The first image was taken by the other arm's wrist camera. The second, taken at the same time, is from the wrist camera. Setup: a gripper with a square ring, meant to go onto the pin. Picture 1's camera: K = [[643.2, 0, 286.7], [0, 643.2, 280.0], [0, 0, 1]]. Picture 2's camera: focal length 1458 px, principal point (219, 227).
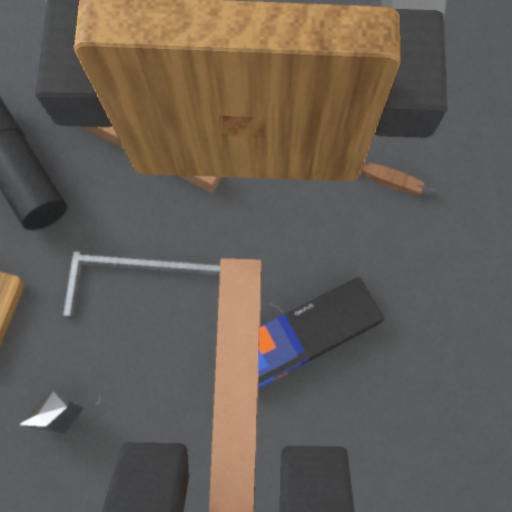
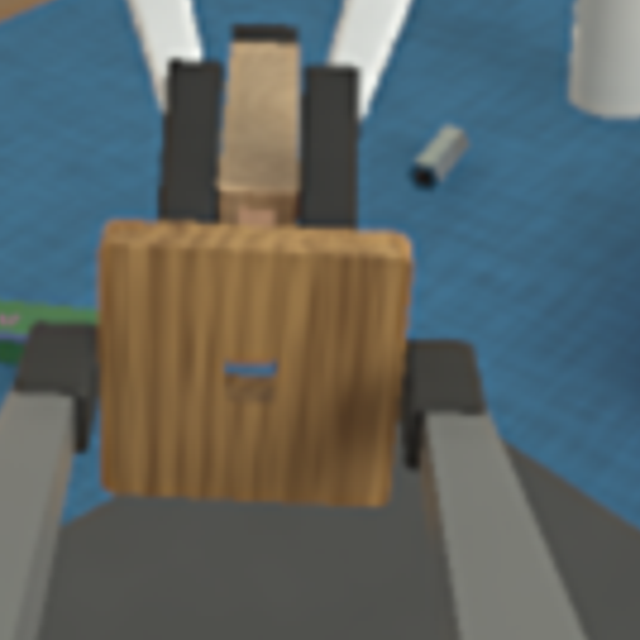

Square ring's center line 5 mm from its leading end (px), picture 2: (249, 374)
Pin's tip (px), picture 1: (241, 264)
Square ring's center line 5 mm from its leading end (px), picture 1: (244, 96)

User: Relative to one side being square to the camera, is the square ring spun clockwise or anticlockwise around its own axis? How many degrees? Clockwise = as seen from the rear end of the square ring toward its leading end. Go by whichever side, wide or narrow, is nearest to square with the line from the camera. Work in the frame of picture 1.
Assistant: Clockwise, 3°
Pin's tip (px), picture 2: (251, 348)

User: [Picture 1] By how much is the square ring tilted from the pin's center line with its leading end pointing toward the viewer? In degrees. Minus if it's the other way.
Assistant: 0
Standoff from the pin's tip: 18.1 mm
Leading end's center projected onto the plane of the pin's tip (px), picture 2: (254, 284)
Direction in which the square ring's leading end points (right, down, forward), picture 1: [-0.02, 0.97, -0.23]
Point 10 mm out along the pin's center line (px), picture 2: (249, 386)
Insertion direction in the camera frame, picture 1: [-0.02, 0.97, -0.23]

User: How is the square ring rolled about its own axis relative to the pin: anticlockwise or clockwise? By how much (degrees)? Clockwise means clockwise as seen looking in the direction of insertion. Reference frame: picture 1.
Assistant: 0°

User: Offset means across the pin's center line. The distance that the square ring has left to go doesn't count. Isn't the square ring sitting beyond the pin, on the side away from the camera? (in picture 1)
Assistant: No

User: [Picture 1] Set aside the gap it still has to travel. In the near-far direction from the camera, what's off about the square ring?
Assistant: It's too near the camera.
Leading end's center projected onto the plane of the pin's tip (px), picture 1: (238, 244)
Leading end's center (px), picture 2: (251, 353)

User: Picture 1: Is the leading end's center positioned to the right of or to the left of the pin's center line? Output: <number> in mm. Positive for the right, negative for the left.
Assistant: -0.5
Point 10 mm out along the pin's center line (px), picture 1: (243, 204)
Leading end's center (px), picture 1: (243, 127)

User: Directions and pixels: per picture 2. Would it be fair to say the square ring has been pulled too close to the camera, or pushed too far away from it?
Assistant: pulled

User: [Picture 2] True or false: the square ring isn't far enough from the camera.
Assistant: True
